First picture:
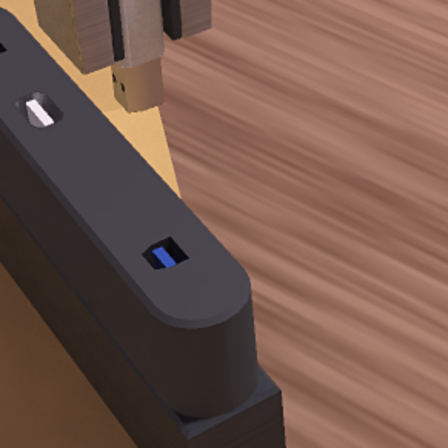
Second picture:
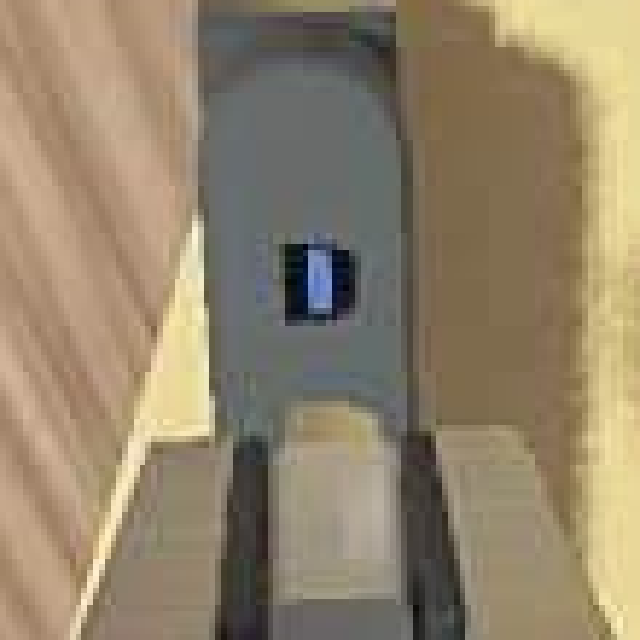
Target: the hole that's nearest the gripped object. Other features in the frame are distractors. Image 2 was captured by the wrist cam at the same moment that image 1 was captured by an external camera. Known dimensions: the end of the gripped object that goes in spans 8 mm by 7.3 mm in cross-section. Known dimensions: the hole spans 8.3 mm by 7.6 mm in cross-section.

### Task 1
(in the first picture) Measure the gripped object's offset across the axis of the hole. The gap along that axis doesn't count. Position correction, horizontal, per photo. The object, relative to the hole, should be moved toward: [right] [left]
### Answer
Right
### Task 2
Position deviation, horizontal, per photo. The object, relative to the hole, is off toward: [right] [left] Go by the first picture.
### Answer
Left
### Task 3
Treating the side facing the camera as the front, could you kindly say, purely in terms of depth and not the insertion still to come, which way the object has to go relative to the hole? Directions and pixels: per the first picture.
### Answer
Toward the front
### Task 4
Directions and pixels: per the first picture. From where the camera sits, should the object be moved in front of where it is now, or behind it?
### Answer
in front
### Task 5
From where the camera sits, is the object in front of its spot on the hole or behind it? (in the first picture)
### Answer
behind
